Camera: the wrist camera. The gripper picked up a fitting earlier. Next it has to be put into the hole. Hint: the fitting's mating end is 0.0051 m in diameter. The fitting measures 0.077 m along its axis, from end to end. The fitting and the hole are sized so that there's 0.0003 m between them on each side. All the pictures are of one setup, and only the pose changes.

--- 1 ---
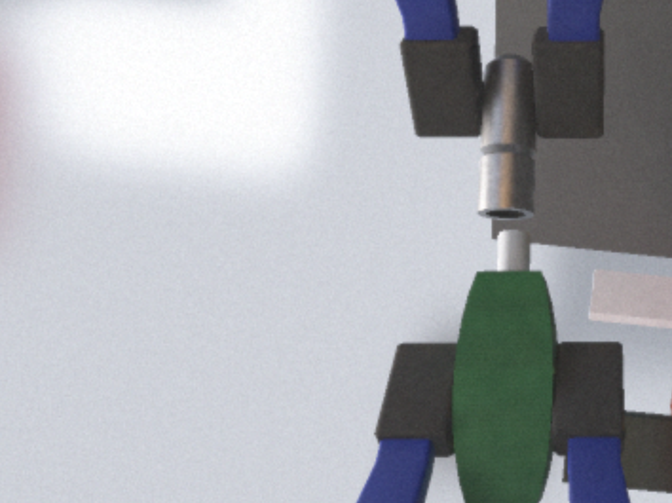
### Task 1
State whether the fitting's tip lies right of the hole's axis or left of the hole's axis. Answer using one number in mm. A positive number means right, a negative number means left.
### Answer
1.5
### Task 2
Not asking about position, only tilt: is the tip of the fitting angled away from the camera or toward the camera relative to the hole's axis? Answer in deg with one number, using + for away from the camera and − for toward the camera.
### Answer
3
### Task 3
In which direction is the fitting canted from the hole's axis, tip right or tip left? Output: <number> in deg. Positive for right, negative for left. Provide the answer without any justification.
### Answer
0
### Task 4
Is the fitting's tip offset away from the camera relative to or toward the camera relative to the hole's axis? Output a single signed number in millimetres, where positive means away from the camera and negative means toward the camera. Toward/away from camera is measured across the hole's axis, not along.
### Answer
11.0

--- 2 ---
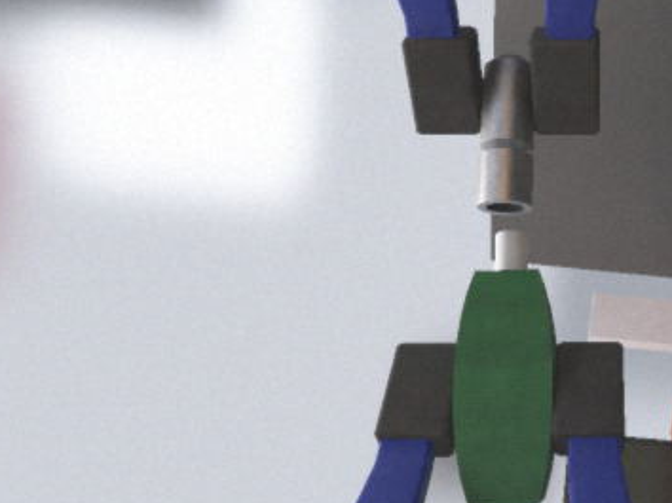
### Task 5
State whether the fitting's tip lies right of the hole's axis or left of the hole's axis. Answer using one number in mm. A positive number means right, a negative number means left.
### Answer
1.2
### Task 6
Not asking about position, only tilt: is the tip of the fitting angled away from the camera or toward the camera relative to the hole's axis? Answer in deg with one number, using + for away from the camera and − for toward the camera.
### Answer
3
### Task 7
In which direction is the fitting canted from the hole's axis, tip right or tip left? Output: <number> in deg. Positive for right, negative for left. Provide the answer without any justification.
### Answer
-1
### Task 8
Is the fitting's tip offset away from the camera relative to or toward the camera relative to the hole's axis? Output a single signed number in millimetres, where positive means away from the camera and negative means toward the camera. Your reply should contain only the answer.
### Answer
9.8

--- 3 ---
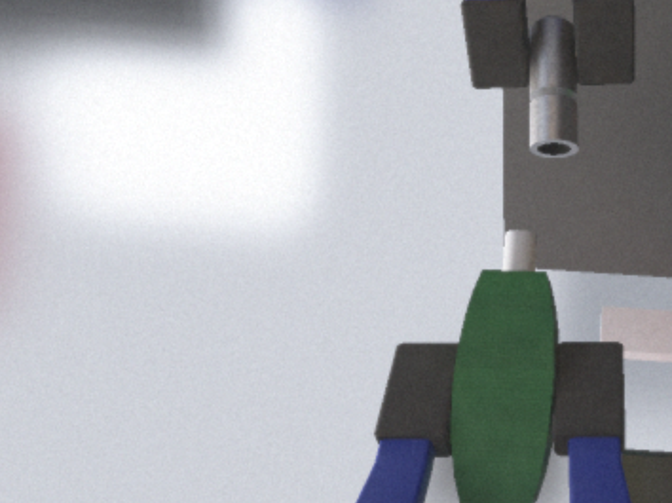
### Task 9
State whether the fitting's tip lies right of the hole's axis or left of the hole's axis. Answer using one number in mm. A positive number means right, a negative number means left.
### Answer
-5.3
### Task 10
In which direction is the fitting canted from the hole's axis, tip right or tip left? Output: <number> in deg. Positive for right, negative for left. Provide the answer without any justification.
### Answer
4
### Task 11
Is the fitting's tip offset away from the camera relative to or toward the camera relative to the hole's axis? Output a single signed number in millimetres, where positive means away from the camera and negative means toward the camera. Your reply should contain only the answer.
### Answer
0.7

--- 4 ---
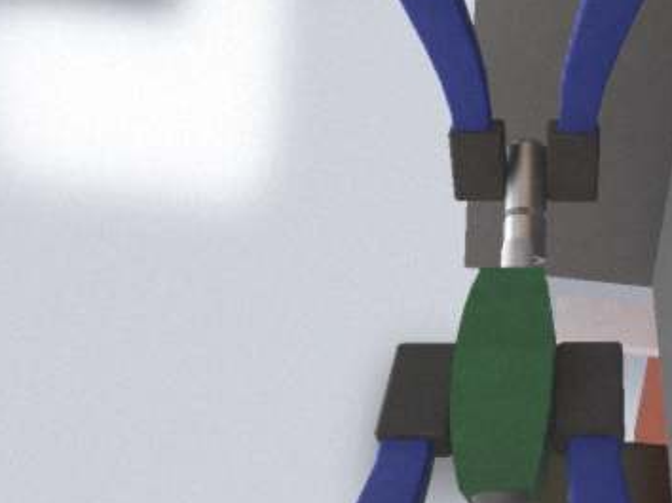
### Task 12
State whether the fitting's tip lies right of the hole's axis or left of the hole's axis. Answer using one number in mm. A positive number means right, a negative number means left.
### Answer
-1.2
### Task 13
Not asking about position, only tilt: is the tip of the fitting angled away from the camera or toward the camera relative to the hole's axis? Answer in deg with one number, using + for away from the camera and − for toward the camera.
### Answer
18
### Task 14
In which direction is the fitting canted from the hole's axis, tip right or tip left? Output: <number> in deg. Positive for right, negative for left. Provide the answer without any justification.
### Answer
2
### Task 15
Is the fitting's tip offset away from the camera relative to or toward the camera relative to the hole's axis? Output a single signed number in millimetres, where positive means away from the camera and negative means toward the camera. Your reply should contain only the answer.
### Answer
-17.1

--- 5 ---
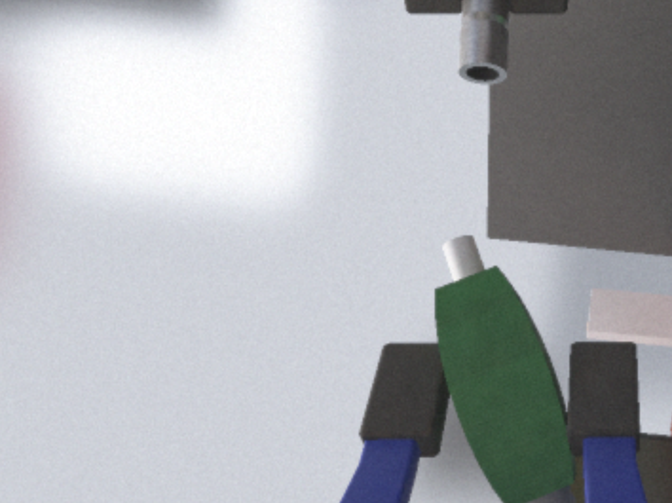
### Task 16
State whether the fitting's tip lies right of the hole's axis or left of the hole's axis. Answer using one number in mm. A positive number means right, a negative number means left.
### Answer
-2.5
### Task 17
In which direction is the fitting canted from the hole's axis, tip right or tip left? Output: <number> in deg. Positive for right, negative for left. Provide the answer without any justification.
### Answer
-21
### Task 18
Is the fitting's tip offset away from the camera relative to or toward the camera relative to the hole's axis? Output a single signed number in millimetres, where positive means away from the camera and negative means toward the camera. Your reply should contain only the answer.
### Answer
1.0

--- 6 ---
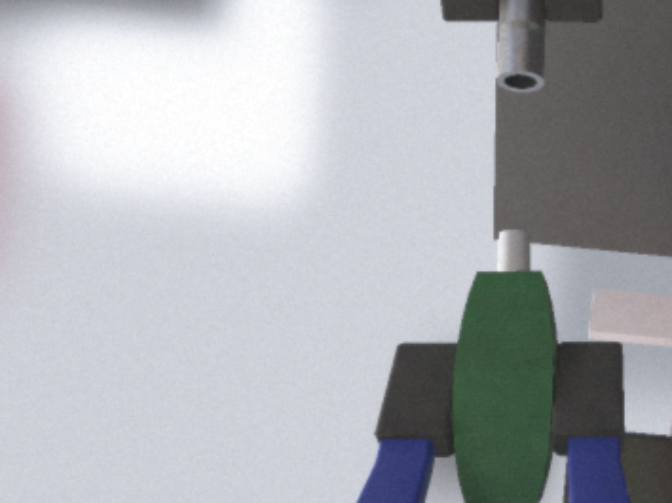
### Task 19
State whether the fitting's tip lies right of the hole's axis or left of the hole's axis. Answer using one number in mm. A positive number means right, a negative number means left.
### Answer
0.0
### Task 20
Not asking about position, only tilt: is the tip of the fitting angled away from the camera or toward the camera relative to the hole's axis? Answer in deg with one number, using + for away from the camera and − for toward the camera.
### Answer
0
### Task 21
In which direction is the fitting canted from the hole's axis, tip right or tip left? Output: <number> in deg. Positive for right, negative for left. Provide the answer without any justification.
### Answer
0
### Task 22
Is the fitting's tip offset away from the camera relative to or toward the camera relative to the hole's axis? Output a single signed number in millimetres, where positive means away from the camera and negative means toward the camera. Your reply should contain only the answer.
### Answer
0.0

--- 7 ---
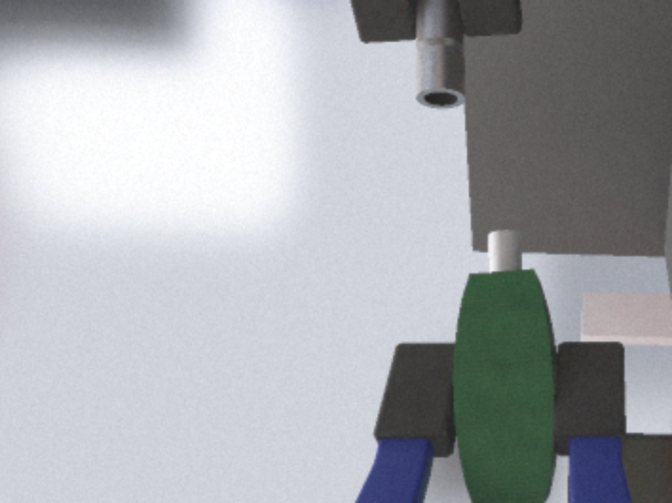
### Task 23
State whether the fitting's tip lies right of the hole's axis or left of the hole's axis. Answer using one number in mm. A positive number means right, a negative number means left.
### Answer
9.8
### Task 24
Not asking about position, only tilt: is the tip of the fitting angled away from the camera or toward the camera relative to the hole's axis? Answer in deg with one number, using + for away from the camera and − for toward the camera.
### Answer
0
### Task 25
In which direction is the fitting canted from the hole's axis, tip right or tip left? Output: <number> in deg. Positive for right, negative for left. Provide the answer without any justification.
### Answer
0
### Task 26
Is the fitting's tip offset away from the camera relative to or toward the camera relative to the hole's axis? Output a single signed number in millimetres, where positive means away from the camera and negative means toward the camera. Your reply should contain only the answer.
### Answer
-2.1
